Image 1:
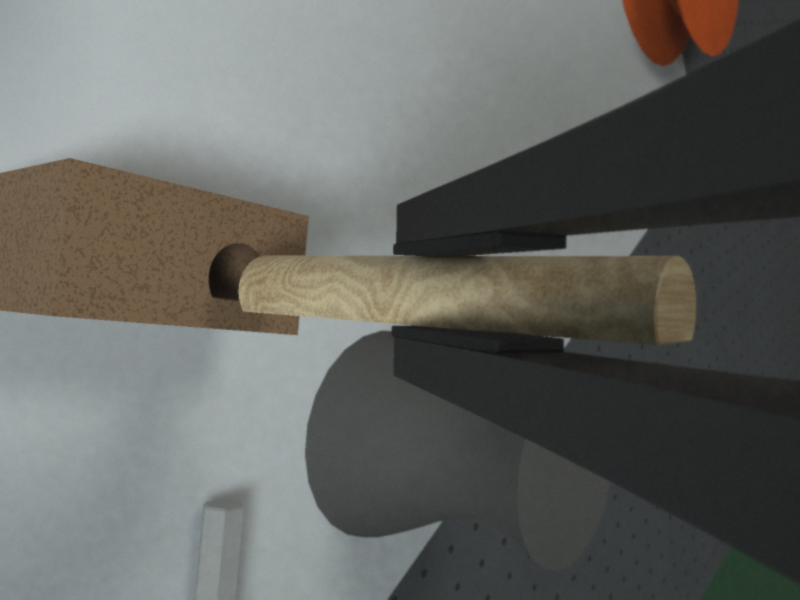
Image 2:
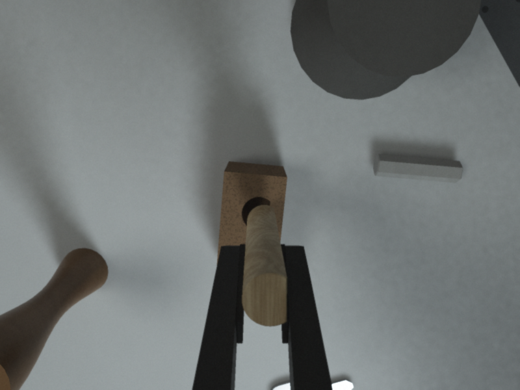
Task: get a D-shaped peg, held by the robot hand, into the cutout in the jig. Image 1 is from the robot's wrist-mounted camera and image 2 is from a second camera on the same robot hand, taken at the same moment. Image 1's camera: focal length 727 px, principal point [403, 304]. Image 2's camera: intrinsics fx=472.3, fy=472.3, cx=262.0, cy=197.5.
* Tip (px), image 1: [266, 290]
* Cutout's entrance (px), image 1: [239, 279]
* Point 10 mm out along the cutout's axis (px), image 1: [268, 279]
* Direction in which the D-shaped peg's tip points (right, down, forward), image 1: [-0.76, -0.04, 0.65]
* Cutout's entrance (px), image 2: [258, 213]
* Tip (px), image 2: [264, 221]
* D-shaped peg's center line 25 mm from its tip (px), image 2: [265, 236]
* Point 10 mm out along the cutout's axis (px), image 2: [258, 219]
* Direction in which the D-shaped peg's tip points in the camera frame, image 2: [-0.02, -0.19, 0.98]
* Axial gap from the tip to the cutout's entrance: 10.7 mm
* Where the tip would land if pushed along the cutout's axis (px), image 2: [263, 215]
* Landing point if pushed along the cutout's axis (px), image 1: [236, 289]
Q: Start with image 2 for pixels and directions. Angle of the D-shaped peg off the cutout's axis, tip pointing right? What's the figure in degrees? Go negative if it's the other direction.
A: 0
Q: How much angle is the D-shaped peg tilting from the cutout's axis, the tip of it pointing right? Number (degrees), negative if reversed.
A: 0
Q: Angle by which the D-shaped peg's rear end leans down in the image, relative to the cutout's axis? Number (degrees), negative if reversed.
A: -1
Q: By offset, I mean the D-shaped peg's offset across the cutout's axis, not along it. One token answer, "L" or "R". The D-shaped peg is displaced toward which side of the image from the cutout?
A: R
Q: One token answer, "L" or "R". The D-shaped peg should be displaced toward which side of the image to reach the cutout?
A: L
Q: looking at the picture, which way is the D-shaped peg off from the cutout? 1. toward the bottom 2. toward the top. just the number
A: 1
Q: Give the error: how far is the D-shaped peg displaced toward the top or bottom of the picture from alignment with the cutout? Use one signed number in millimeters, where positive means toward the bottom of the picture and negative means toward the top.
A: +0.8 mm
